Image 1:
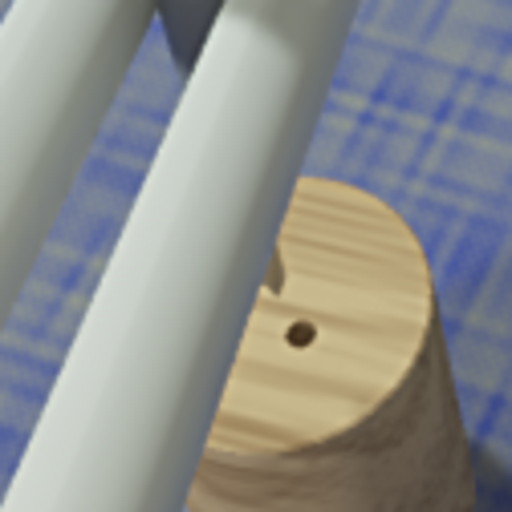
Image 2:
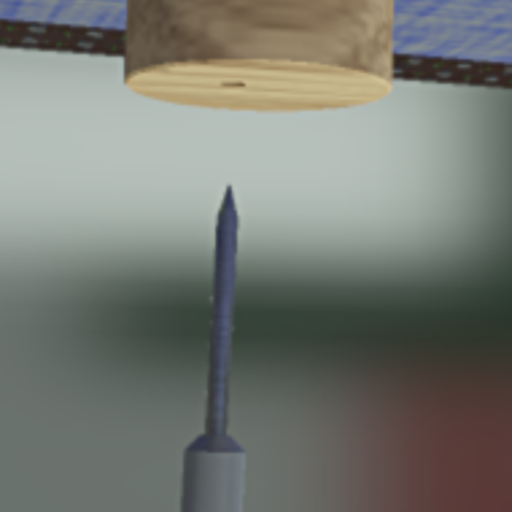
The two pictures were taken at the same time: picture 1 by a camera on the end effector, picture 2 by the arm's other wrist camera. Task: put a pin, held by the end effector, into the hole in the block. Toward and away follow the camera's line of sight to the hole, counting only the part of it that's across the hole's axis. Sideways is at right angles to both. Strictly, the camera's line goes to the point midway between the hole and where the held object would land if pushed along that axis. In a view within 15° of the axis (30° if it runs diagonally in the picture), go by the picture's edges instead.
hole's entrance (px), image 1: (300, 334)
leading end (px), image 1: (278, 295)
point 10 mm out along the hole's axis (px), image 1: (285, 285)
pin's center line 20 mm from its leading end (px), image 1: (249, 185)
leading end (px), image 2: (229, 185)
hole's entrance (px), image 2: (232, 84)
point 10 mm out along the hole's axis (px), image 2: (230, 172)
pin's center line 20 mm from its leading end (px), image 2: (219, 367)
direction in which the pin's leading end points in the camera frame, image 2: [0.05, -0.99, 0.13]
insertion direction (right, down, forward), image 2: [0.02, -0.99, 0.14]
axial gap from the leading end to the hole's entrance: 12 mm
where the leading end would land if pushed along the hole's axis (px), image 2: (232, 80)
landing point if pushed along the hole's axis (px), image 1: (296, 353)
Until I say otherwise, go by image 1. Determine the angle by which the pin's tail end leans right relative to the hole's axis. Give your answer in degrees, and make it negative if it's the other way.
+1.4
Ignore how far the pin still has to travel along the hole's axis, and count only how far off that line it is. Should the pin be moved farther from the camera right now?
Yes
